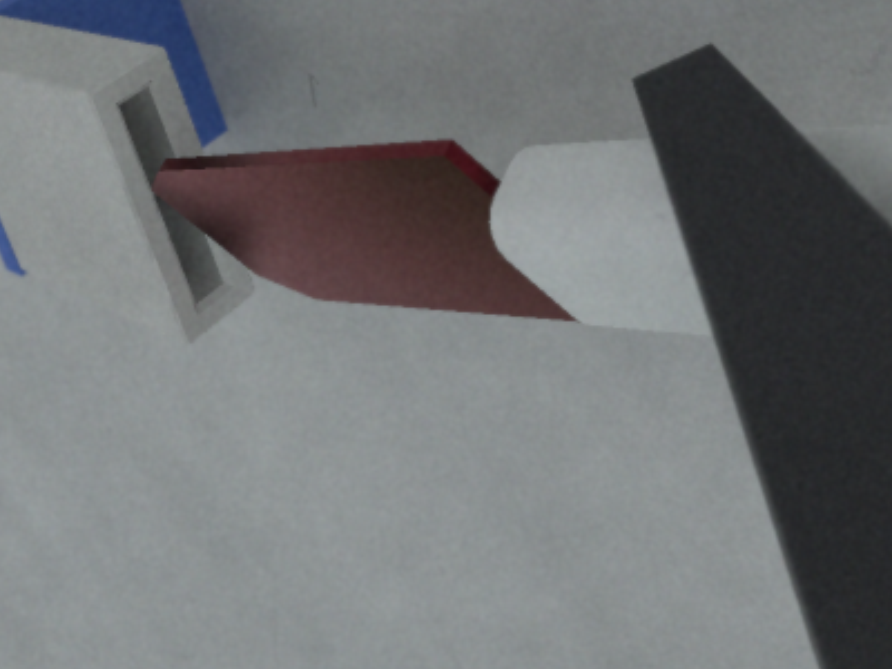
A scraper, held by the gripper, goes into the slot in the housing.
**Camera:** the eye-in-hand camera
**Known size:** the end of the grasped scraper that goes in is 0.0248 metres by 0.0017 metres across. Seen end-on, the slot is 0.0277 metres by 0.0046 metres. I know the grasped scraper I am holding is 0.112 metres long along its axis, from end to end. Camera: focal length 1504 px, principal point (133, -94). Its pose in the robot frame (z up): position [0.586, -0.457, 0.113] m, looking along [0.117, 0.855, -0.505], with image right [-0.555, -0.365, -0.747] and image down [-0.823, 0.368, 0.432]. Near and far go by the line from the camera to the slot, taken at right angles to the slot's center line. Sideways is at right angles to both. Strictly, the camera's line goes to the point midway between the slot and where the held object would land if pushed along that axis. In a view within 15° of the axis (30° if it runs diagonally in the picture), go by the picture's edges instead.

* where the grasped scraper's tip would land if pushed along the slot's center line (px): (179, 220)
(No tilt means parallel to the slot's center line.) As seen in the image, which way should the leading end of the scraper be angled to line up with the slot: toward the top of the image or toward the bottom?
top
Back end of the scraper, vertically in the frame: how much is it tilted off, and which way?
9°, up
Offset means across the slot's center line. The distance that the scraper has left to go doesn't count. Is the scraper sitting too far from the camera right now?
Yes
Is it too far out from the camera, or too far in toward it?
Too far out from the camera, 1.4 mm.
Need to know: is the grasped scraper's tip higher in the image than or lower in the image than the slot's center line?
lower
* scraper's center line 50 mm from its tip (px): (498, 234)
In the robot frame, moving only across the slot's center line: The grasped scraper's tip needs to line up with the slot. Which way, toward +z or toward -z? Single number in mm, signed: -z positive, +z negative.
0.8
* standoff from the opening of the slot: 5.1 mm
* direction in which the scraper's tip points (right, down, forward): [-0.47, 0.18, 0.87]
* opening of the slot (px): (176, 198)
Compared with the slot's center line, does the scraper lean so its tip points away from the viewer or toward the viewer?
away
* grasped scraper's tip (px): (205, 230)
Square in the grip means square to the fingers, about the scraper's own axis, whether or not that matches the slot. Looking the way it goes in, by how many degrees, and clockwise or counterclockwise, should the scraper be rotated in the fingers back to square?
It should be rotated 10° clockwise back to square.
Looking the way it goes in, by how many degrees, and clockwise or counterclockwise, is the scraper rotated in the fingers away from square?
It's rotated 10° counterclockwise away from square.
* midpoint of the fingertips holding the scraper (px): (739, 201)
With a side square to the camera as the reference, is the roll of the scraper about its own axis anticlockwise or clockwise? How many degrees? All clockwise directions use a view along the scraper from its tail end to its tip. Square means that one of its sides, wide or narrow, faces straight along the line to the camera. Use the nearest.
clockwise, 34°
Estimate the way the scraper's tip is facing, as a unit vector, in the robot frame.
[0.21, 0.98, -0.01]
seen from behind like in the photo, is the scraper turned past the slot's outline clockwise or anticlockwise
anticlockwise
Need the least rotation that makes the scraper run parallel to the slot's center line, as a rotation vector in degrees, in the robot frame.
[1, 0, -14]
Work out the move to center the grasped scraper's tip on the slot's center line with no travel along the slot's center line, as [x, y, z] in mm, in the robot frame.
[2.4, -1.2, -0.8]
